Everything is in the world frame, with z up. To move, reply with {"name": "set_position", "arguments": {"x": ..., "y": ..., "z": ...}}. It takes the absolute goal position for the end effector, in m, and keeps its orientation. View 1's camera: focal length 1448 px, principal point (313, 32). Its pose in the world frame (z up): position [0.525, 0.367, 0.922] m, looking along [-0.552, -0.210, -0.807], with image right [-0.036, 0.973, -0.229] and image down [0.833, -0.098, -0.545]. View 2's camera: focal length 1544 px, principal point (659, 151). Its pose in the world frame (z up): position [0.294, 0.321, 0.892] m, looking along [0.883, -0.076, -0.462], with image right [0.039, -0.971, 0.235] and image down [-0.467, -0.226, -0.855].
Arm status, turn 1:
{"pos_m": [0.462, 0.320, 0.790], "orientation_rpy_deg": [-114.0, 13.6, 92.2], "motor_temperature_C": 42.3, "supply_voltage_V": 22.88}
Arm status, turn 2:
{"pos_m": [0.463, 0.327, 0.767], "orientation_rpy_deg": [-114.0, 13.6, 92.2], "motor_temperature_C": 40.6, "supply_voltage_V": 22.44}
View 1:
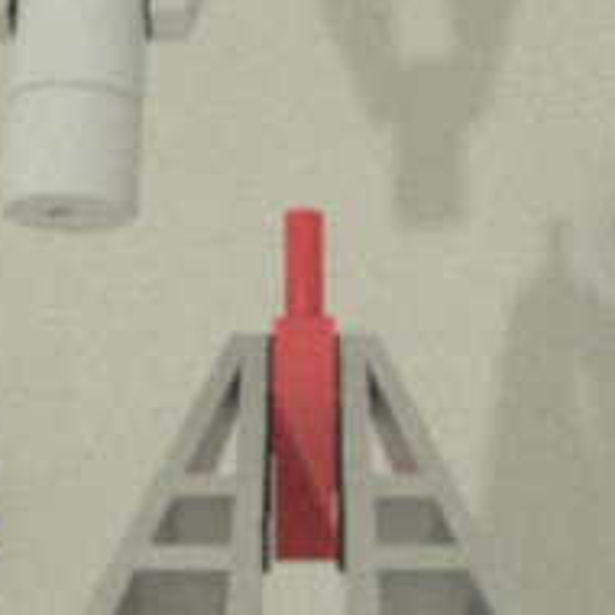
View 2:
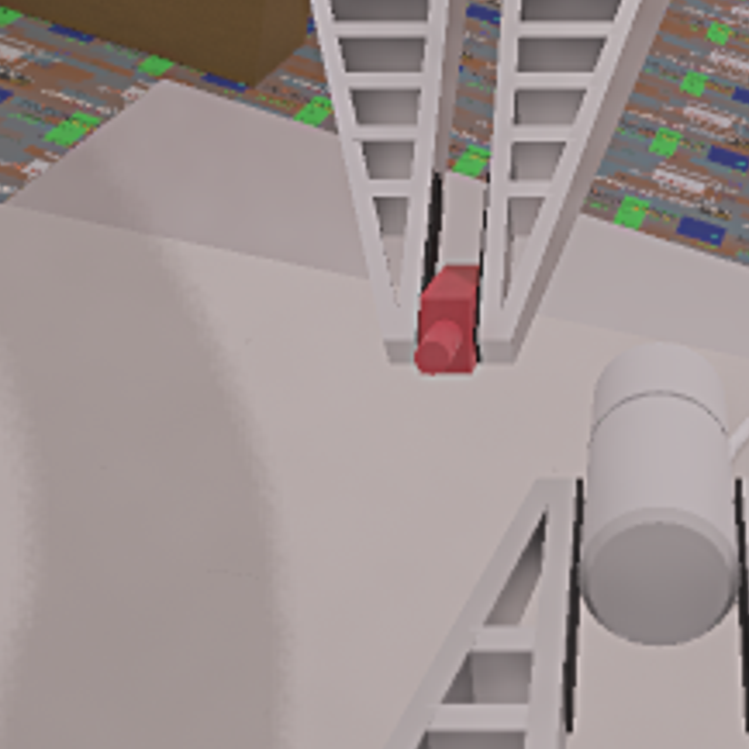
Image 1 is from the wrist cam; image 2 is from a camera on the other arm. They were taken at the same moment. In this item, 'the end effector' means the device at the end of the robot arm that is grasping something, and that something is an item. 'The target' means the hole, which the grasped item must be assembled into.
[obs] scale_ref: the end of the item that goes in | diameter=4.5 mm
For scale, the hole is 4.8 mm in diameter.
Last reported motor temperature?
40.6 C
